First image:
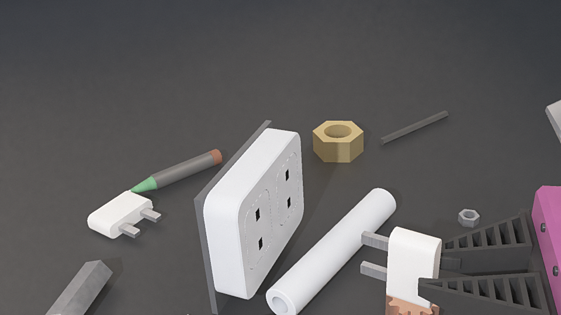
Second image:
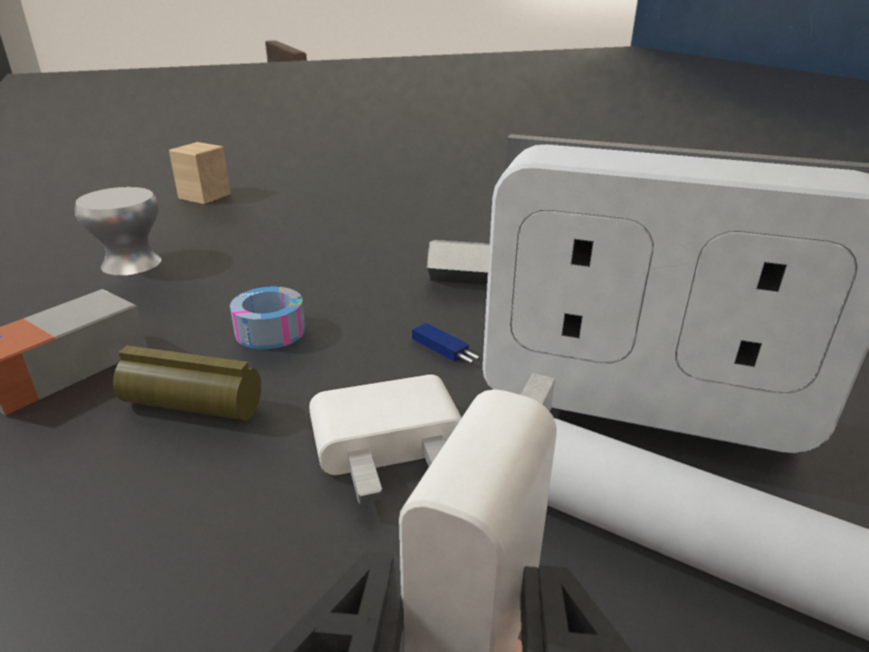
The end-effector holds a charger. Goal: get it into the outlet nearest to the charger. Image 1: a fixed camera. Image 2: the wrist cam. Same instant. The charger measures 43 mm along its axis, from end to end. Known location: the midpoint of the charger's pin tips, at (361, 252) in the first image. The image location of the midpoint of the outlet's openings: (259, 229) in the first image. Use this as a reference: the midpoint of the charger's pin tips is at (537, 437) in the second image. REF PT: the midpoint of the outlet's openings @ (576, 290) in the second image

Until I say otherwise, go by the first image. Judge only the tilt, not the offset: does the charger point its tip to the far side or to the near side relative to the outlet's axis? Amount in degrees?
Far side, 5 degrees
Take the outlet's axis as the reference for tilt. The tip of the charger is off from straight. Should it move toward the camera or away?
toward
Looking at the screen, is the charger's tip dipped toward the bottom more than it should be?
No
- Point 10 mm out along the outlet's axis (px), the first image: (274, 232)
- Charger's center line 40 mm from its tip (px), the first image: (430, 273)
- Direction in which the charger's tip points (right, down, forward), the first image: [-0.87, -0.22, 0.45]
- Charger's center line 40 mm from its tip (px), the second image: (453, 614)
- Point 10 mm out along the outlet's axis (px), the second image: (572, 307)
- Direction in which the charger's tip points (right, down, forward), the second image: [0.41, -0.45, 0.79]
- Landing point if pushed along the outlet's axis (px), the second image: (576, 290)
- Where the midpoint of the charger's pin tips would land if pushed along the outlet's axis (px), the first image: (259, 229)
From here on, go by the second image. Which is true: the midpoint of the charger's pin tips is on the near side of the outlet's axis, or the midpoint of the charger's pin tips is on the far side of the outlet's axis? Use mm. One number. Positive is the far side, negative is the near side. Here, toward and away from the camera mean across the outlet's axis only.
0
